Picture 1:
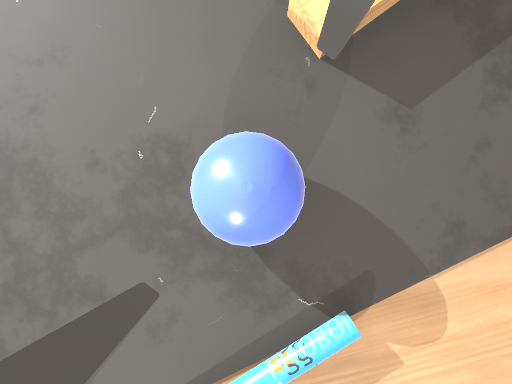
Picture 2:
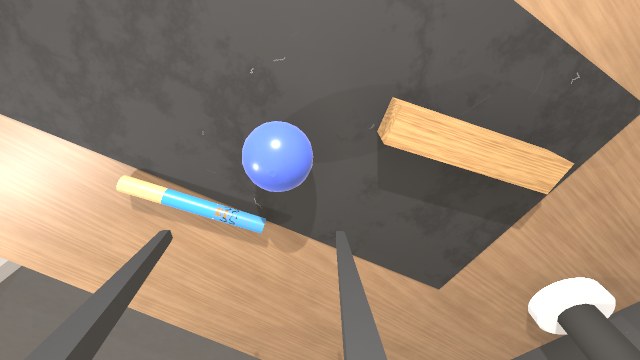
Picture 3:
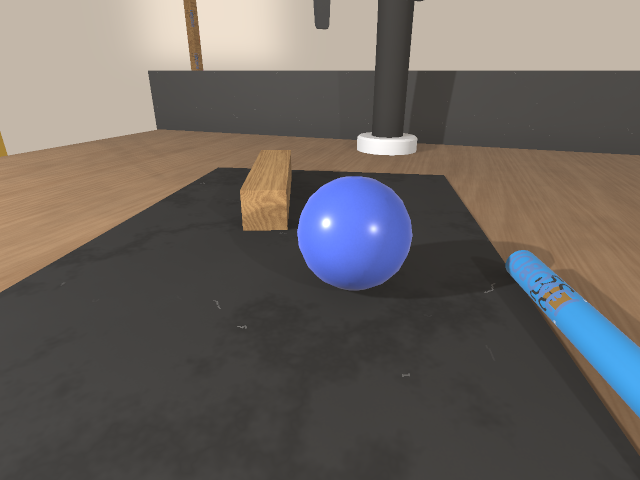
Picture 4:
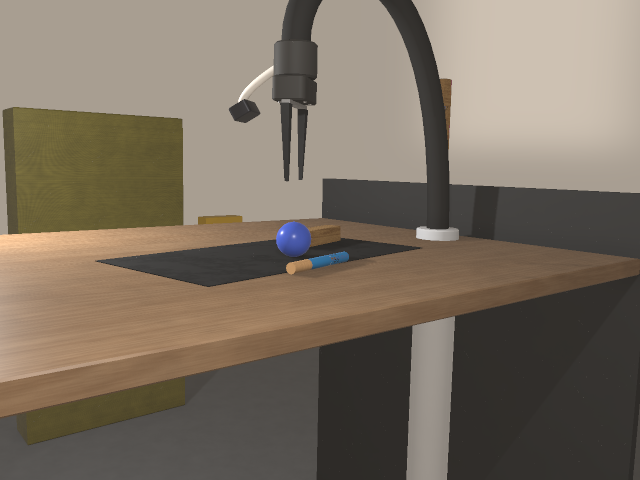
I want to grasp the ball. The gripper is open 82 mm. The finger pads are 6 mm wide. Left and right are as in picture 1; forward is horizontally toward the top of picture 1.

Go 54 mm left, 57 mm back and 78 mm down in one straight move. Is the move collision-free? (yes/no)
yes
